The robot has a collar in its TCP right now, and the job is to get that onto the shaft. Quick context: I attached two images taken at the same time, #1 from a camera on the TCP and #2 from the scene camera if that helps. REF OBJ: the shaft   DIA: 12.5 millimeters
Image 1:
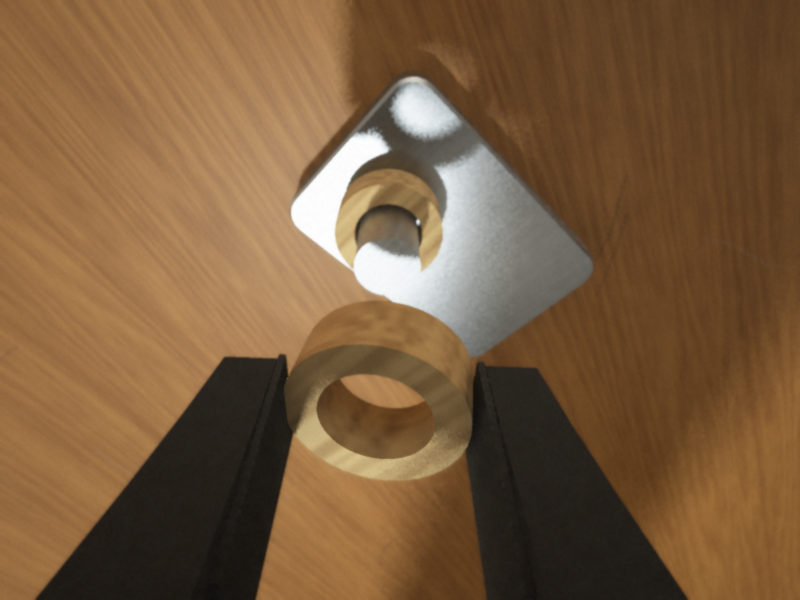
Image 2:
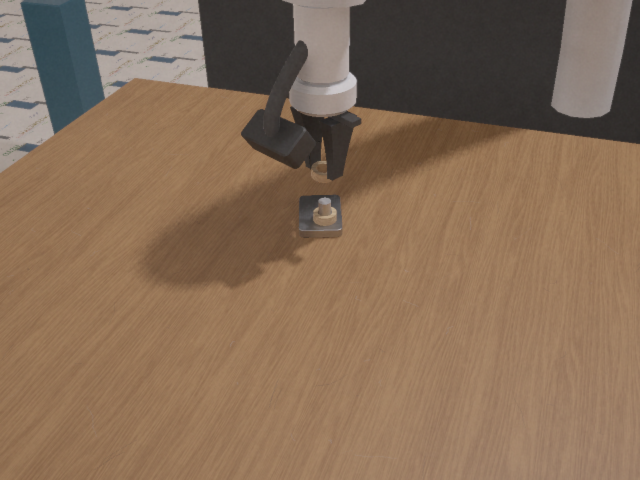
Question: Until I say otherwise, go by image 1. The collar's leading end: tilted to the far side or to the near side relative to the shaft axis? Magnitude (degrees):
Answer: 1 degree to the far side
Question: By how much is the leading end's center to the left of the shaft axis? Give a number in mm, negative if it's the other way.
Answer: 0
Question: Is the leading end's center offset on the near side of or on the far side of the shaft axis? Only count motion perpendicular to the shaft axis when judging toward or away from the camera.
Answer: Near side
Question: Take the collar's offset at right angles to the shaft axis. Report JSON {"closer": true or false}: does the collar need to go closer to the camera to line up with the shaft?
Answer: {"closer": false}
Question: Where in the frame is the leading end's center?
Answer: (387, 370)
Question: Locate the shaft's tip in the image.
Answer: (387, 267)
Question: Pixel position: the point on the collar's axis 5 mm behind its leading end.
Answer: (380, 396)
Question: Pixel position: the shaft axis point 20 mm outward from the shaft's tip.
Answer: (385, 335)
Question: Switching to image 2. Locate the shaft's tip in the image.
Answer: (324, 201)
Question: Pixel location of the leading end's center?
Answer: (323, 175)
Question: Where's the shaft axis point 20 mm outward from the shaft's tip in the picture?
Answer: (324, 183)
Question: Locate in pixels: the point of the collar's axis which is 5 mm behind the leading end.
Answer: (323, 171)
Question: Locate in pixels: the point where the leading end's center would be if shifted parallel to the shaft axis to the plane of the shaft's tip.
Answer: (323, 201)
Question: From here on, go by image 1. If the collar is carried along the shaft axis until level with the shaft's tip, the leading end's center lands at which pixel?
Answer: (389, 261)
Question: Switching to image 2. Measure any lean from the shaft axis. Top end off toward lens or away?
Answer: toward
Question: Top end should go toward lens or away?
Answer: away
